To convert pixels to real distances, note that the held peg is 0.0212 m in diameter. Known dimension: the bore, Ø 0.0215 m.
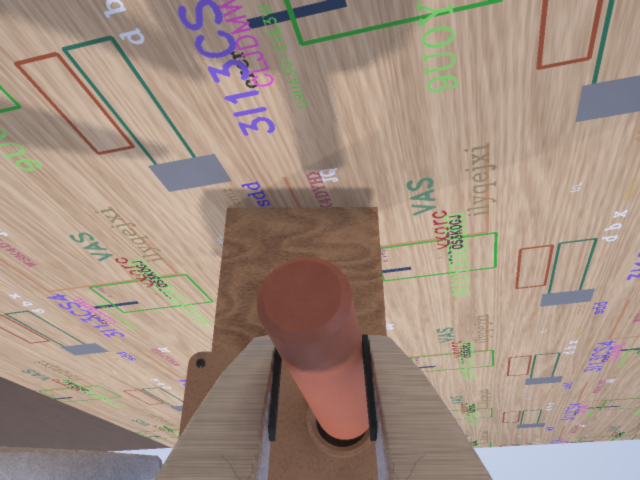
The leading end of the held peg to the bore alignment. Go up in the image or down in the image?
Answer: Up

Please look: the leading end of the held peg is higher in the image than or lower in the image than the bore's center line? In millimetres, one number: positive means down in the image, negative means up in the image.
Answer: 2.3

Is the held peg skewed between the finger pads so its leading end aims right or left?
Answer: Right

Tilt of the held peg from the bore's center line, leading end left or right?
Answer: Right

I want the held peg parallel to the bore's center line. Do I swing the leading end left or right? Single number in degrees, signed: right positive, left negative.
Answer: -8

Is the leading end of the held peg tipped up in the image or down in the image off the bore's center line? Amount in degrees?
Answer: 0 degrees
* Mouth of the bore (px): [342, 418]
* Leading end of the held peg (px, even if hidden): [345, 410]
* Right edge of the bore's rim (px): [368, 417]
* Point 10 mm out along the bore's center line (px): [342, 411]
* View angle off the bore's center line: 14 degrees
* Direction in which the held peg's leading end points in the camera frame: [0.14, 0.52, 0.84]
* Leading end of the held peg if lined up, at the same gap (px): [343, 404]
